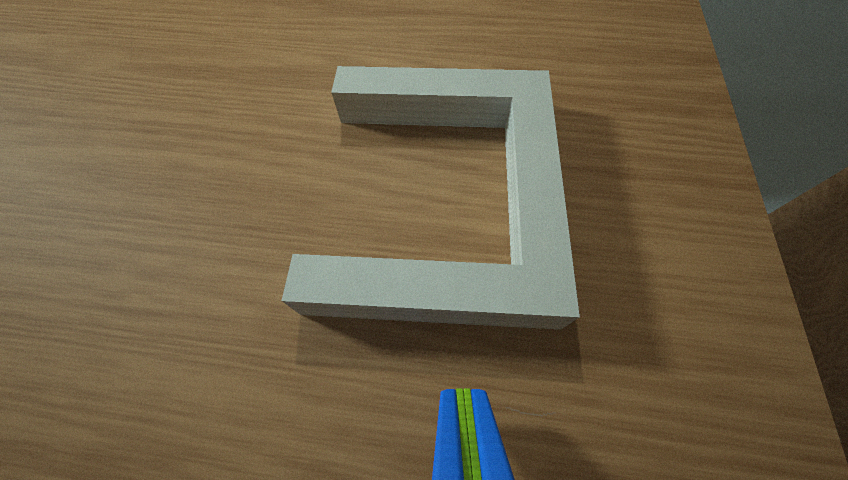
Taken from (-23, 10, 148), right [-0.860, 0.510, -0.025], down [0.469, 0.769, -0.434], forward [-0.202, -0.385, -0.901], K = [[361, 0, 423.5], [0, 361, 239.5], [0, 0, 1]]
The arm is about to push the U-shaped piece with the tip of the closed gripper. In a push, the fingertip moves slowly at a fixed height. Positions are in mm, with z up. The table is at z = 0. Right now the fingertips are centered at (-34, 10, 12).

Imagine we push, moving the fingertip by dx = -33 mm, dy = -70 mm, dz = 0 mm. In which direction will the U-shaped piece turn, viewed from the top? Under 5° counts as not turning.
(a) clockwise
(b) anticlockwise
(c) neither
a

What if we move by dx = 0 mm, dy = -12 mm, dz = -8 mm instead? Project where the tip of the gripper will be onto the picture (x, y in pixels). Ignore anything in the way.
(444, 367)

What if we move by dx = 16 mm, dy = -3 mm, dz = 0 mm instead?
(418, 413)
